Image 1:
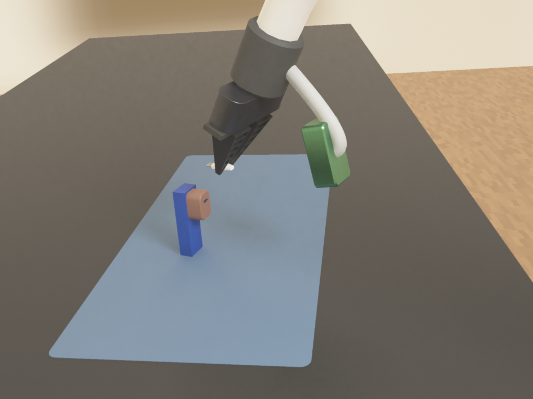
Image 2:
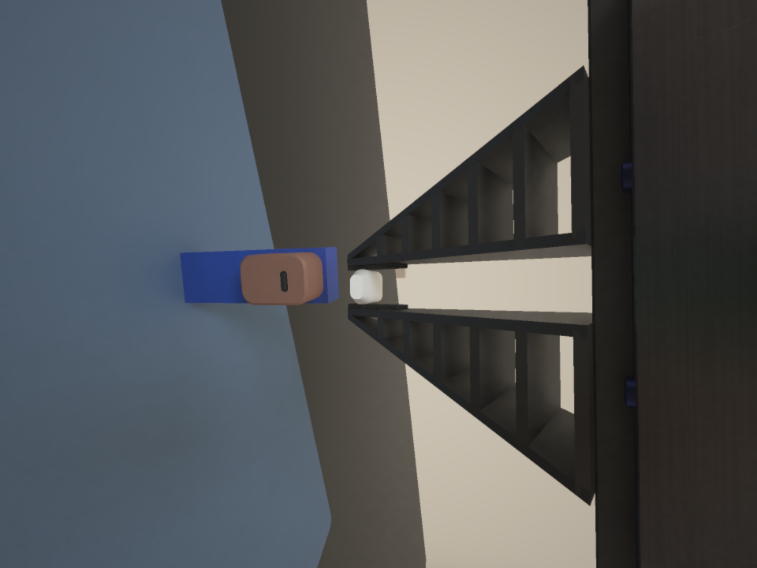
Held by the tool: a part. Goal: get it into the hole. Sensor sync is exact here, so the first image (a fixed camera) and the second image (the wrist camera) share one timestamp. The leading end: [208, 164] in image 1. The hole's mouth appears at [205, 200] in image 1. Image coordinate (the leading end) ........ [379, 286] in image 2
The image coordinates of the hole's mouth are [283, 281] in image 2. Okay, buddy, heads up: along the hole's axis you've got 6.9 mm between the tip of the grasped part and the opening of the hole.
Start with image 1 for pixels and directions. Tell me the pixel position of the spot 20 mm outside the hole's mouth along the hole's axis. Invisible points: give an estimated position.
[222, 202]
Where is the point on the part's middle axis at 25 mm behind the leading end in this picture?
[228, 167]
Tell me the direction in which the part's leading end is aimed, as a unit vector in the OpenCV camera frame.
[-0.86, -0.15, 0.48]
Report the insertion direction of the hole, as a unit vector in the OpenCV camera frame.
[-0.92, -0.11, 0.38]
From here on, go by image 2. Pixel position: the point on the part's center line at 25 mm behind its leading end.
[360, 286]
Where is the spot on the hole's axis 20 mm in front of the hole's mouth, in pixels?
[256, 287]
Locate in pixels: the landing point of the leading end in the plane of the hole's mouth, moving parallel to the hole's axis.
[383, 284]
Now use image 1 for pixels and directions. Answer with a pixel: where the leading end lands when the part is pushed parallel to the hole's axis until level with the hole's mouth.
[202, 163]
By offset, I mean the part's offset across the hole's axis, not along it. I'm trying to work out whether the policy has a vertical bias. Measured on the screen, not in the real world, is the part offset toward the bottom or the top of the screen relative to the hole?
Top
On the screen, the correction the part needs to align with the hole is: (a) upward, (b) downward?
(b) downward
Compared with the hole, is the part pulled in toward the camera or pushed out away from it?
Pulled in
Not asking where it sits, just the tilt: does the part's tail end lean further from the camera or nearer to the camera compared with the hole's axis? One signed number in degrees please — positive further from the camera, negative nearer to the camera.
-7
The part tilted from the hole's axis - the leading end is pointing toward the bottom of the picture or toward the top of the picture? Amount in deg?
Up, 3 degrees
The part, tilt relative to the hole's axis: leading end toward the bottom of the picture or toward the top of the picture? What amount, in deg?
Up, 3 degrees
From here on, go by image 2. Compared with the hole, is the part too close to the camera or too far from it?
Too close
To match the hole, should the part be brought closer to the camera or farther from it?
Farther
